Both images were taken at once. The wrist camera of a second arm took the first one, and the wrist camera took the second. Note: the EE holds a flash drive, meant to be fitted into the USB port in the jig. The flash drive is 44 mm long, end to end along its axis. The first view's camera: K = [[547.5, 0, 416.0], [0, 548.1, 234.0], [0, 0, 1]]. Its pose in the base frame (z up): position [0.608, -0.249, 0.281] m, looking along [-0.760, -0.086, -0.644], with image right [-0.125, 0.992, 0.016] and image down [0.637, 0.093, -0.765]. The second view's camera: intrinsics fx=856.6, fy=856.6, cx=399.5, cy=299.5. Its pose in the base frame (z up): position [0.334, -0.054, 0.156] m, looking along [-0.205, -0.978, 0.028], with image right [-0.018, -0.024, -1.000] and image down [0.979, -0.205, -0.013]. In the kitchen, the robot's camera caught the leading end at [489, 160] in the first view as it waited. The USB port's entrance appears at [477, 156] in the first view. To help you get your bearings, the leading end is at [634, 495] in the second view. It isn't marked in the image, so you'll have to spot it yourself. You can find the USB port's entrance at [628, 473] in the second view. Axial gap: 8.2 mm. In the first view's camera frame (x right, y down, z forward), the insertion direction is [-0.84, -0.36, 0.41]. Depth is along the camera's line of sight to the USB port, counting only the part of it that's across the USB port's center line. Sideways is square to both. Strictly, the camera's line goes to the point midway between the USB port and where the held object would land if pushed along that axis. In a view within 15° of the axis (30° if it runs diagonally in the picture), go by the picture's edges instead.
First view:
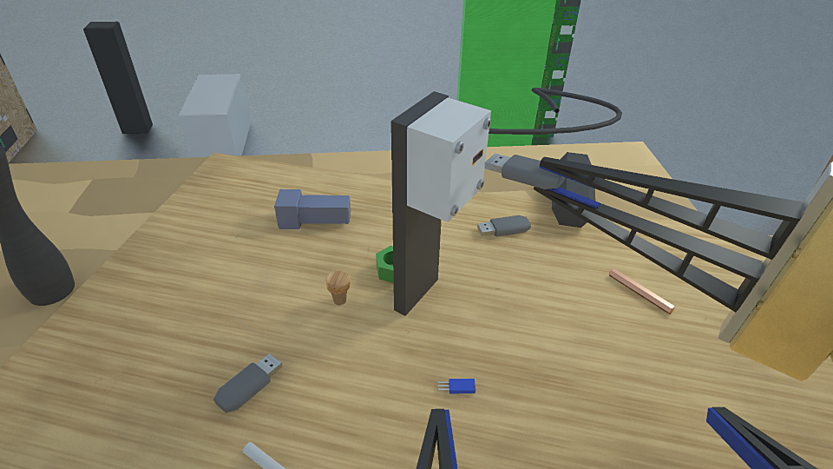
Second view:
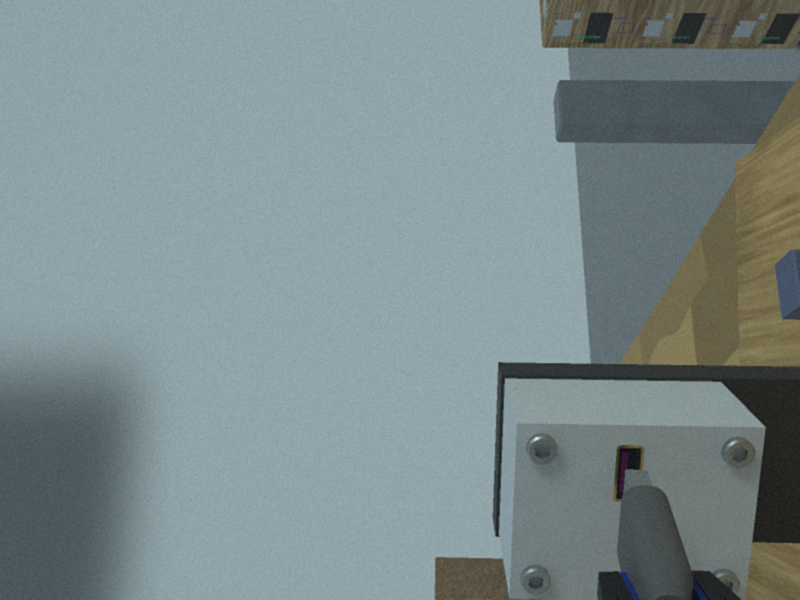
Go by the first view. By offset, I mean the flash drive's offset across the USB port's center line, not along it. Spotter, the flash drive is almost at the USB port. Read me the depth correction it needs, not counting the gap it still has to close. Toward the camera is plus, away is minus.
-1 mm

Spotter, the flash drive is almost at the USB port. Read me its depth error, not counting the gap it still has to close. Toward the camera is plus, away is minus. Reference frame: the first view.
+1 mm

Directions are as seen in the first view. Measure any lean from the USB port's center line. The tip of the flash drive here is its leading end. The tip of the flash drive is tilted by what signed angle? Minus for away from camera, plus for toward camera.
-5°

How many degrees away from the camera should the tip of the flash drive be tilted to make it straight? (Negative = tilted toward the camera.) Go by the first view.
-5°

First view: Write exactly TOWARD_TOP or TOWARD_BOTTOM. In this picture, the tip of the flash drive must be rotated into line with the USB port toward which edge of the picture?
TOWARD_TOP

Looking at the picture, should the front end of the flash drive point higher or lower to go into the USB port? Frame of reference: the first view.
higher

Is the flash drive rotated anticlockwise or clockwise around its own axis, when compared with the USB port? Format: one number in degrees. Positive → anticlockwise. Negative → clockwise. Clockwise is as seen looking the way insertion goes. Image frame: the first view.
0

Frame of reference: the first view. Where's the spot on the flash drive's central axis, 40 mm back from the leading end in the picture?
[555, 178]

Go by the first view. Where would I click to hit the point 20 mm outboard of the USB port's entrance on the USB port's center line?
[508, 167]

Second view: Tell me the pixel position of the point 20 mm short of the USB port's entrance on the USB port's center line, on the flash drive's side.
[652, 519]

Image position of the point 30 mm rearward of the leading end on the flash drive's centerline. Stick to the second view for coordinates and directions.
[655, 579]

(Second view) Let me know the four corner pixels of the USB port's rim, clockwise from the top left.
[619, 447], [641, 448], [637, 499], [615, 499]

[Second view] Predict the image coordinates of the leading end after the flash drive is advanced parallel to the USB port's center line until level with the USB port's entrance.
[625, 477]

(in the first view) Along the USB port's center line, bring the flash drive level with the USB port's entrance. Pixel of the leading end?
[477, 156]
